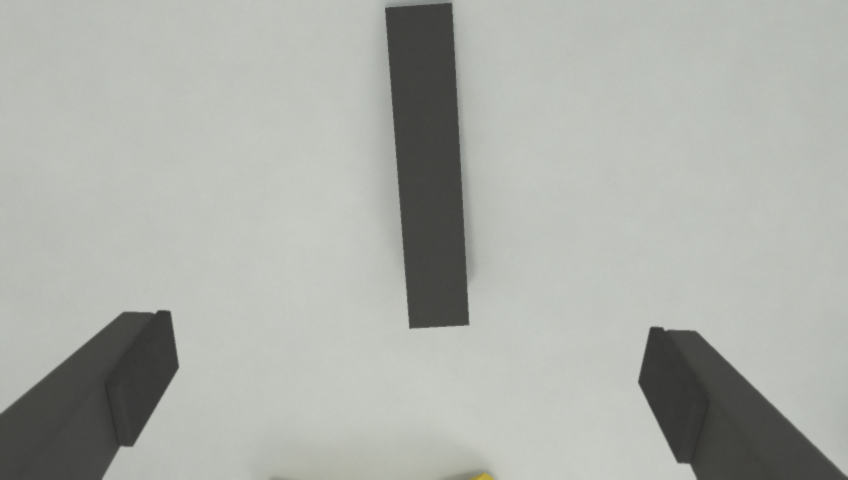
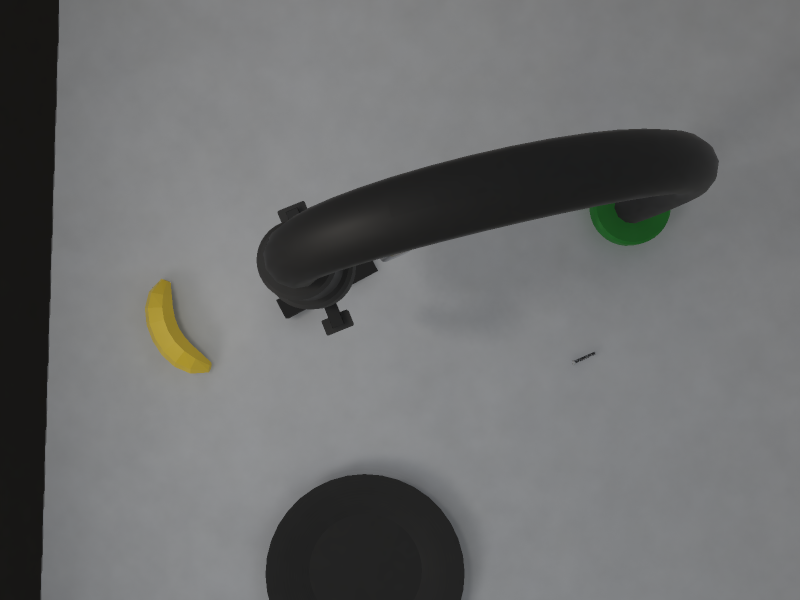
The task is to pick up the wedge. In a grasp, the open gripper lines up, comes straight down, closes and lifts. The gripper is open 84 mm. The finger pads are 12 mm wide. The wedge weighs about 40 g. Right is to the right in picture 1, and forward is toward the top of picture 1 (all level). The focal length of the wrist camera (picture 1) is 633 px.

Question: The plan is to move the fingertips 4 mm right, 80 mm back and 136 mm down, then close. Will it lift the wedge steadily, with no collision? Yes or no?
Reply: No

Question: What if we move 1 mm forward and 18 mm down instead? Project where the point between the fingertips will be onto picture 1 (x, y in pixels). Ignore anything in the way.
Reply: [412, 293]

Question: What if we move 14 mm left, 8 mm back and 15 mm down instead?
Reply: [344, 337]
